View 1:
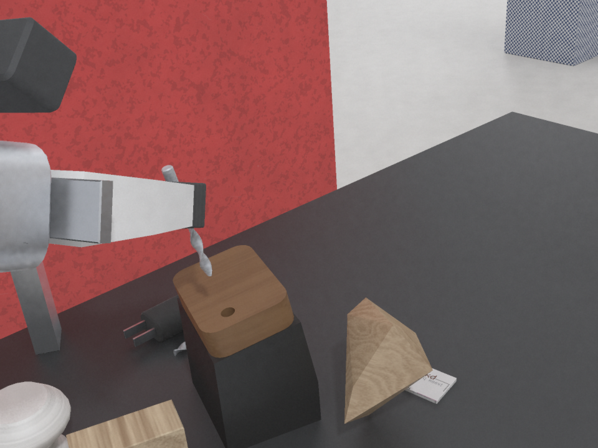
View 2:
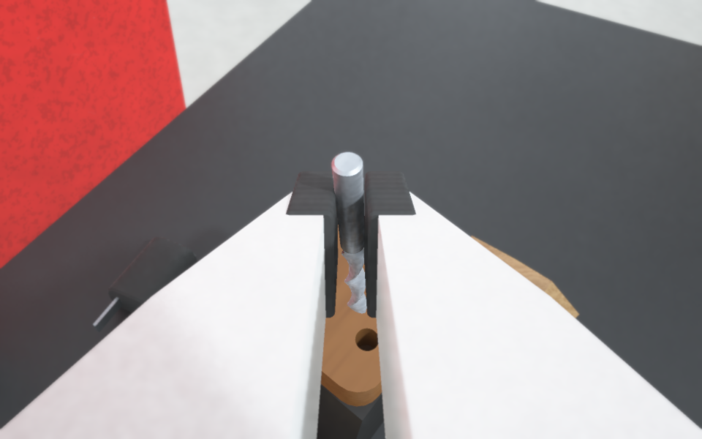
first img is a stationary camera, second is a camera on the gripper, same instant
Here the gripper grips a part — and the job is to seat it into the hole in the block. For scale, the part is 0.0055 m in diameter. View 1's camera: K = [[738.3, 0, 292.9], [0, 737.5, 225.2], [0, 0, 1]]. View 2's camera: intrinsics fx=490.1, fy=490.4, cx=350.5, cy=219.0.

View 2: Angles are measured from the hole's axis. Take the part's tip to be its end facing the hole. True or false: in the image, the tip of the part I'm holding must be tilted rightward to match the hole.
False
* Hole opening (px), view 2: (367, 339)
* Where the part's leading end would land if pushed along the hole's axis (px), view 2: (356, 339)
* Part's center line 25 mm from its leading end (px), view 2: (354, 263)
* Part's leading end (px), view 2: (357, 307)
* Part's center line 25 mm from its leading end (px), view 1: (192, 232)
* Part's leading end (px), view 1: (209, 273)
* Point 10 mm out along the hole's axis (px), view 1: (222, 297)
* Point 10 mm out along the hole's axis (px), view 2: (367, 327)
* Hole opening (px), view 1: (227, 312)
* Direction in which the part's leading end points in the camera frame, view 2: [0.04, 0.56, 0.83]
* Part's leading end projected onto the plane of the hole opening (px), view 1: (222, 311)
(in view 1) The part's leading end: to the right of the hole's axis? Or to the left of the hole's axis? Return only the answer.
Left
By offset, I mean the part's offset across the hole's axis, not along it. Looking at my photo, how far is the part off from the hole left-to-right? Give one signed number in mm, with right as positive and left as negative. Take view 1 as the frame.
-2 mm
